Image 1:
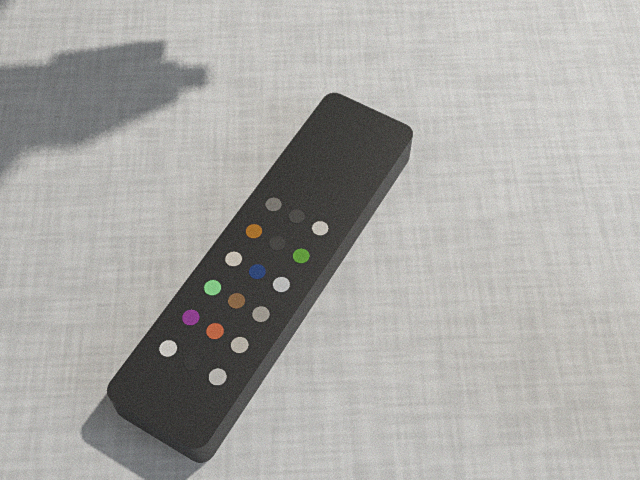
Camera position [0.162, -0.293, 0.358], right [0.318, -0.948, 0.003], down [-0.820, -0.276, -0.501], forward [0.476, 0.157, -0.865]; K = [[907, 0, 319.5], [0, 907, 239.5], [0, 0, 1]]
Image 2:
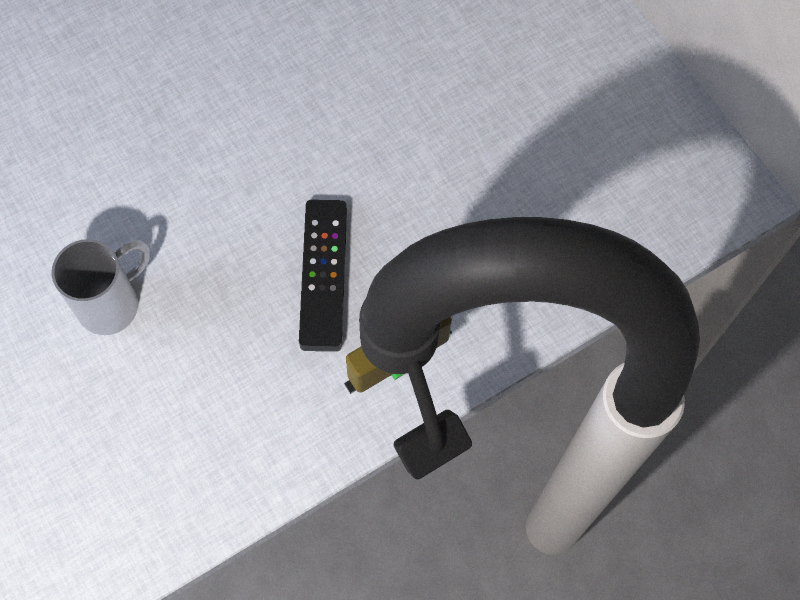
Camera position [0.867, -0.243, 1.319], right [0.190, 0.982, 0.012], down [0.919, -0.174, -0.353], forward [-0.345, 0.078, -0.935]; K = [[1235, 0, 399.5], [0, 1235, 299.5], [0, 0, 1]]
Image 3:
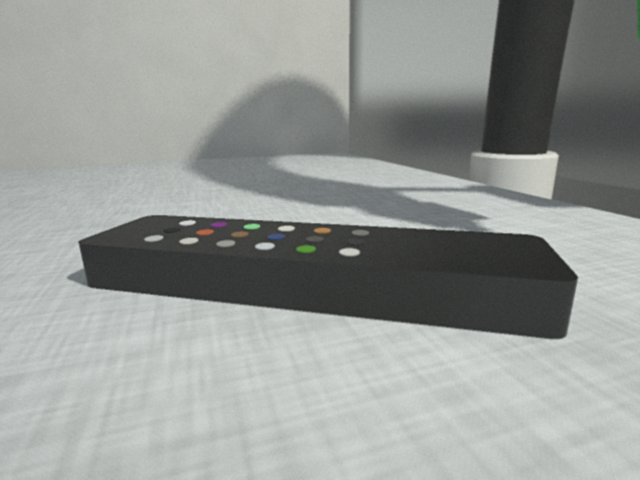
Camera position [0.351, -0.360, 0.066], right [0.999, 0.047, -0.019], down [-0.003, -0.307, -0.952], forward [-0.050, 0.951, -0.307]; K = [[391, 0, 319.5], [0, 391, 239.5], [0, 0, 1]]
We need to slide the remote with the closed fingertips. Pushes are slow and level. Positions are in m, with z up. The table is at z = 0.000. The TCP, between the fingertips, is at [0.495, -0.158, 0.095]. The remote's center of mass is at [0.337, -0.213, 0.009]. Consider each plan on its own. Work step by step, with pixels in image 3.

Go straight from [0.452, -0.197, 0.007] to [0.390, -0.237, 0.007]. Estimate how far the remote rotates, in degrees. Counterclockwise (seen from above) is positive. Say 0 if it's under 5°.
Center of mass: [305, 261]
Path: [576, 252] to [456, 292]
Looking along the push, its line passes 0.049 m left of the center of mass.
Pushing on the left turns it clockwise.
Answer: -16

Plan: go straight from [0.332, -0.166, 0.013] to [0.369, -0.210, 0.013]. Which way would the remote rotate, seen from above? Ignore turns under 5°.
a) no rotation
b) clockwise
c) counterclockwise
Center of mass: [305, 261]
Path: [301, 221] to [384, 249]
Looking along the push, its line passes 0.026 m left of the center of mass.
Pushing on the left turns it clockwise.
Answer: b
